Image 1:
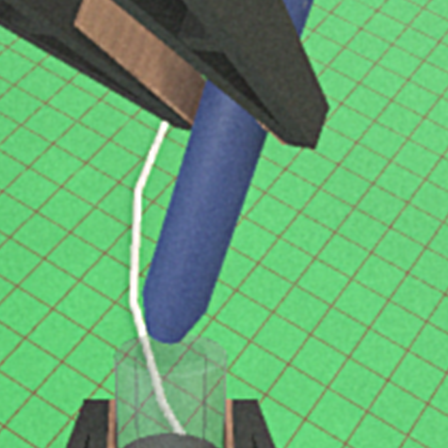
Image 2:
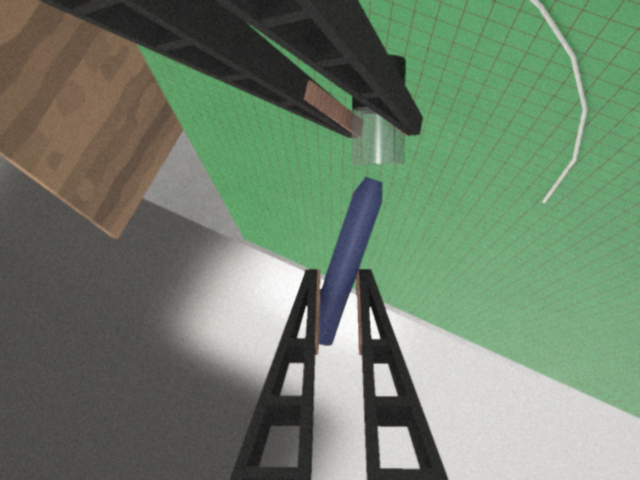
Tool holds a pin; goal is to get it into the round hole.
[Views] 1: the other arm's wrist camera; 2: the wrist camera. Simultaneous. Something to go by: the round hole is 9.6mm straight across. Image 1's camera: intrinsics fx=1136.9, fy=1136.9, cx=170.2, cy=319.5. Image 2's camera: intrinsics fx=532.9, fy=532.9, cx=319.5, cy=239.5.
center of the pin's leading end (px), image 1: (164, 332)
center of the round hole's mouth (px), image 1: (170, 352)
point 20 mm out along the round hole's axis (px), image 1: (170, 208)
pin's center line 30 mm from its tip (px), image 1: (232, 124)
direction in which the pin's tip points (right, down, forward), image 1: [-0.27, 0.82, 0.50]
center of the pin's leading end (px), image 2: (373, 179)
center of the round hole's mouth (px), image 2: (378, 164)
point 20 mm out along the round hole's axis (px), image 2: (377, 232)
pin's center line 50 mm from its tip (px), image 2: (319, 337)
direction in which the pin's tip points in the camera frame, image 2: [0.31, -0.94, -0.17]
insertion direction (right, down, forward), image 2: [-0.01, -0.99, -0.14]
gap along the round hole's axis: 4.1 mm
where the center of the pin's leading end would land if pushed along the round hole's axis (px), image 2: (374, 164)
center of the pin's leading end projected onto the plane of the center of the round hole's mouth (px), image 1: (164, 362)

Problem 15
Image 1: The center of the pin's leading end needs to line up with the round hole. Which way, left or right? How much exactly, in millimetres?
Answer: right, 0.9 mm

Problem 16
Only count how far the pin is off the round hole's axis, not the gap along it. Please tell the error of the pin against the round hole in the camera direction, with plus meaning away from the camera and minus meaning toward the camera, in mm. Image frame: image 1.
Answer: -3.5 mm

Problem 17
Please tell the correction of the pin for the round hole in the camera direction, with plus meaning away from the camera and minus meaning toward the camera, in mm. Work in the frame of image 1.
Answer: +3.5 mm

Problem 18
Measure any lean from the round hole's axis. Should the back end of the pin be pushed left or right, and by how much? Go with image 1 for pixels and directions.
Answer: Left, 16°

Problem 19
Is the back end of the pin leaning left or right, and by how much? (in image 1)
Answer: Right, 16°

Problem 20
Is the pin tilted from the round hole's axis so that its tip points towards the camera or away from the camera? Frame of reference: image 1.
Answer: away

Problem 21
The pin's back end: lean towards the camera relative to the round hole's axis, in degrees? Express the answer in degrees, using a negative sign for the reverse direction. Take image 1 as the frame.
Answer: +10

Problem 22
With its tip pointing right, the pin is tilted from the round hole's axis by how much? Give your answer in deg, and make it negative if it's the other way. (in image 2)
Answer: +19

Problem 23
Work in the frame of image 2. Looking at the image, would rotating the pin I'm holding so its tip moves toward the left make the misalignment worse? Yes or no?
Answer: No
